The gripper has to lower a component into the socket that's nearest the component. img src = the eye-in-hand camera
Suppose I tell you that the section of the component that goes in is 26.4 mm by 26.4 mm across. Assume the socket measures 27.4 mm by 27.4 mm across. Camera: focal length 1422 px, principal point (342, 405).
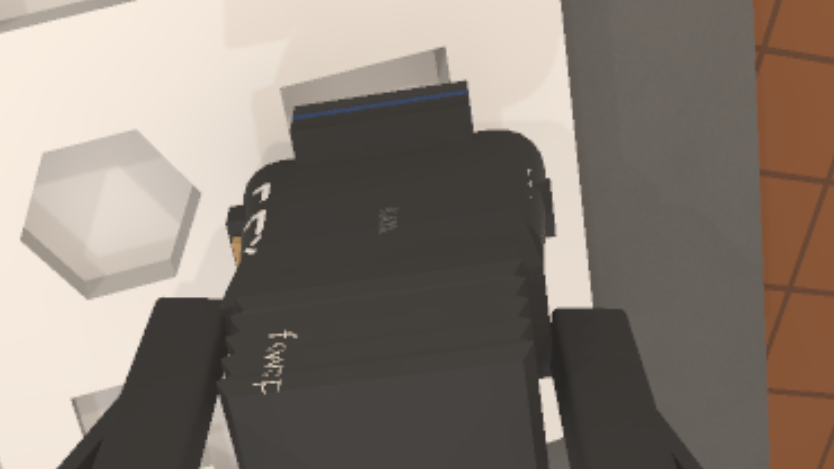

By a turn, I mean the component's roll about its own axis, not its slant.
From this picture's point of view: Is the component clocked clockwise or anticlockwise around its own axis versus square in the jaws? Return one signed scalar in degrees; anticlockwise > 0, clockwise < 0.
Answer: 10
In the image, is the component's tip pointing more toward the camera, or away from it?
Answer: Away
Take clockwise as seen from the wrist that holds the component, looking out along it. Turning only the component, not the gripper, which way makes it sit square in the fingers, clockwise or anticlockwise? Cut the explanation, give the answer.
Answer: Clockwise
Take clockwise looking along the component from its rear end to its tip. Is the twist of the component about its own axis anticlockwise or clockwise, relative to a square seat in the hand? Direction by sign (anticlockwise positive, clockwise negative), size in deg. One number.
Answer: 10
